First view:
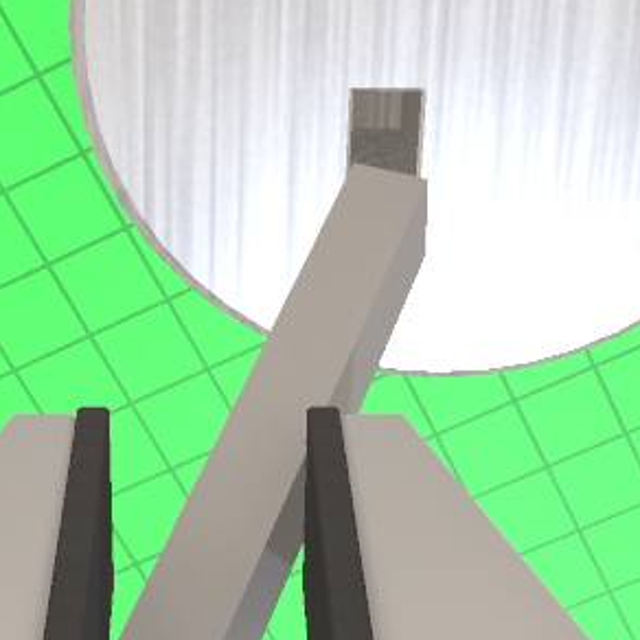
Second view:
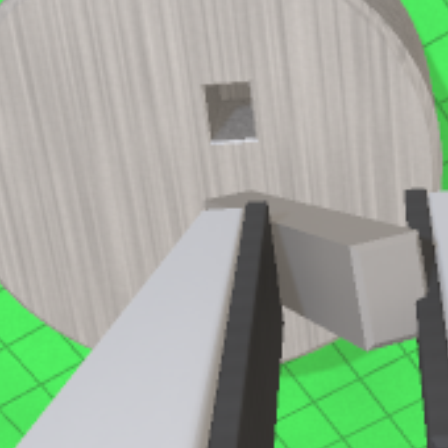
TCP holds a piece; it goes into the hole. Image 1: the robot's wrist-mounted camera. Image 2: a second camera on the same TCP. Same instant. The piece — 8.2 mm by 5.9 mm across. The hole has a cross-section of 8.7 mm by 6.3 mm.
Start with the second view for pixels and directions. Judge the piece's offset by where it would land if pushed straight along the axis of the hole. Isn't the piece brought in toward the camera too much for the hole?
No

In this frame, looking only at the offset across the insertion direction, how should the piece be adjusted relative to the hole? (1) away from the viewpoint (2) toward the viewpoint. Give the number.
2

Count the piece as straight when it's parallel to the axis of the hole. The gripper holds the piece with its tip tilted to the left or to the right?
The tip is tilted to the left.

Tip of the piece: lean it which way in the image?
Right

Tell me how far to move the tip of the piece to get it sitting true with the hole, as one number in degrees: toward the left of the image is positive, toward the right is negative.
-15°

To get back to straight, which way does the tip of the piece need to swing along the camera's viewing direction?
Toward the camera

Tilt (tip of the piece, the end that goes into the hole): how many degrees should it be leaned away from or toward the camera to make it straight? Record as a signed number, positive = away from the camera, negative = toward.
-29°

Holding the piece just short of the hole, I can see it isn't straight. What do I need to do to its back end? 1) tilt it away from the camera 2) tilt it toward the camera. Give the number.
1

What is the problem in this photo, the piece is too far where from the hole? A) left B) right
B

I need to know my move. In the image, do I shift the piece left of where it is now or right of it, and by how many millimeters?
Left of it, 3.1 mm
